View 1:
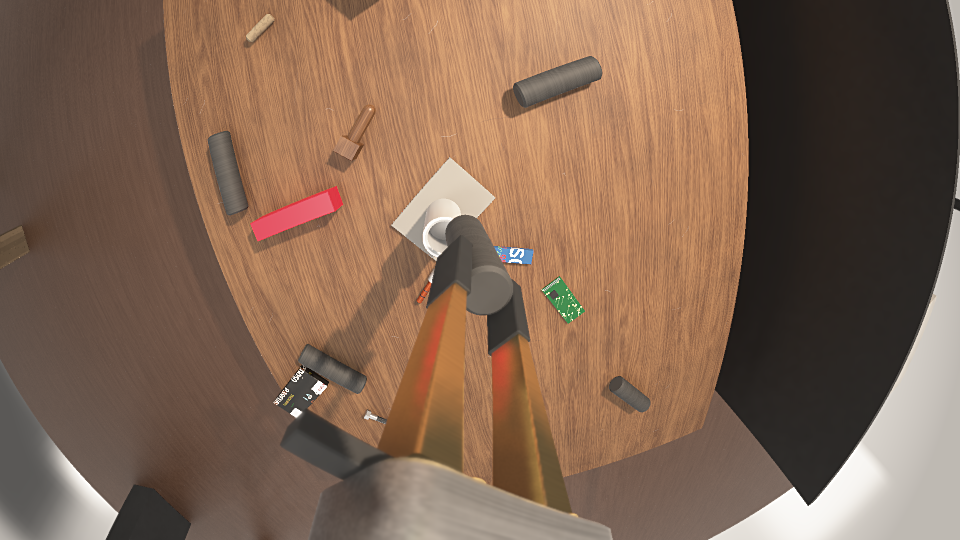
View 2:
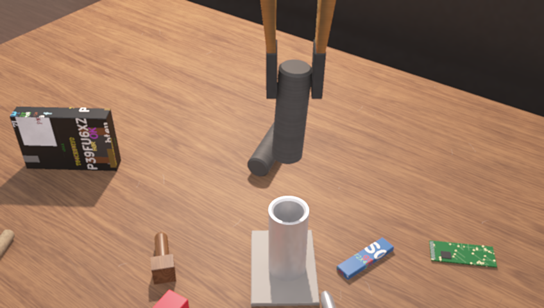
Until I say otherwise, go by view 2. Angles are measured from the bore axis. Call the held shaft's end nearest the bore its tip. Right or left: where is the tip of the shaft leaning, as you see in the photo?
left

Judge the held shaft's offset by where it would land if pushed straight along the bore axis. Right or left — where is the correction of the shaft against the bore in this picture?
Right

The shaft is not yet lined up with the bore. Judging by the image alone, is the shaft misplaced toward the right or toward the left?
Toward the left

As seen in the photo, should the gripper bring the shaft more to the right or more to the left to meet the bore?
It should bring it more to the right.

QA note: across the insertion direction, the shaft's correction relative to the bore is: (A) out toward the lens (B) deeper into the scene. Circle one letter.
A

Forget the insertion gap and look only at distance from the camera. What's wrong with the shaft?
Too far from the camera.
